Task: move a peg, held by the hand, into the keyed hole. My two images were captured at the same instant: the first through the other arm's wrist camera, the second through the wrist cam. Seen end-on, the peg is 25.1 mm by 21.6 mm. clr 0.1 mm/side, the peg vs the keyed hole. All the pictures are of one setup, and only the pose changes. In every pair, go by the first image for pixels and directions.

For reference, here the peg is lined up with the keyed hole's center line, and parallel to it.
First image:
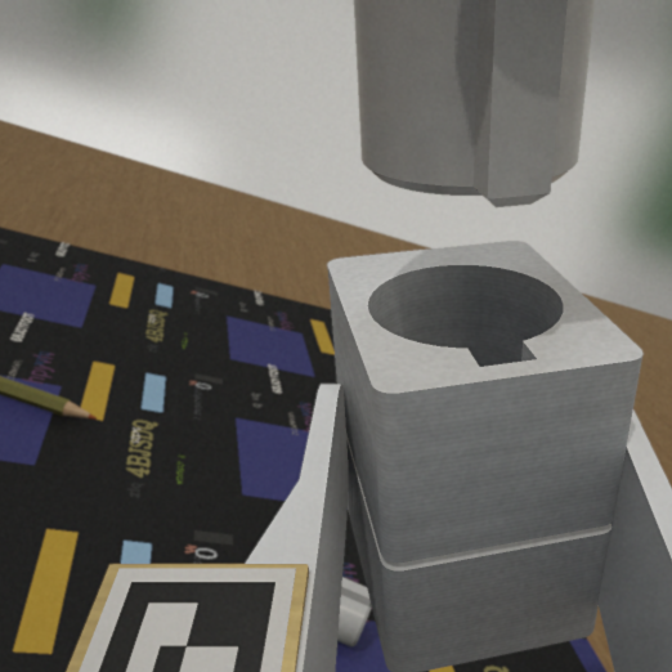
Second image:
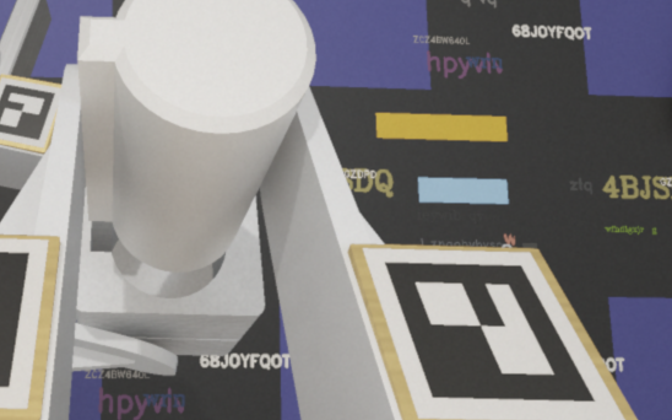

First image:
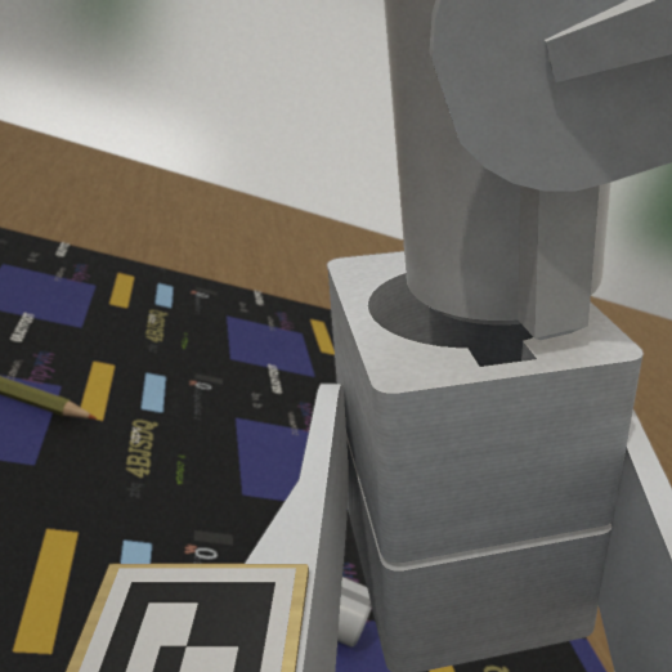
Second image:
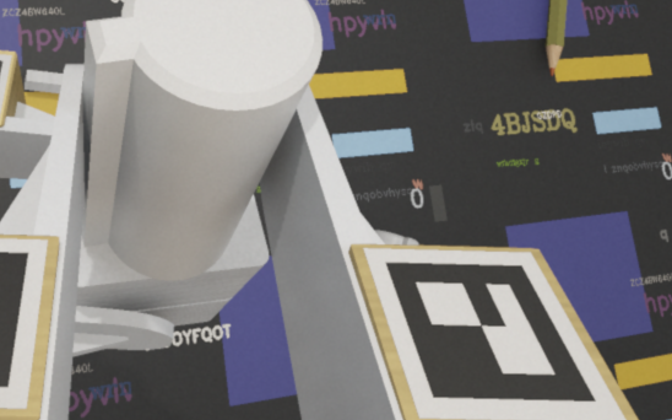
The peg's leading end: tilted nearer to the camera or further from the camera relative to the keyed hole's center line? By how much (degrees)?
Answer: further, 3°
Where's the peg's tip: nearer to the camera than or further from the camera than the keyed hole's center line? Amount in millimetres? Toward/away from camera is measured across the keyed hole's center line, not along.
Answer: further, 1.8 mm
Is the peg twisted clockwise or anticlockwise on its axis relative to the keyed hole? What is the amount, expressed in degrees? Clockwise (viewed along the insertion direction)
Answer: anticlockwise, 4°
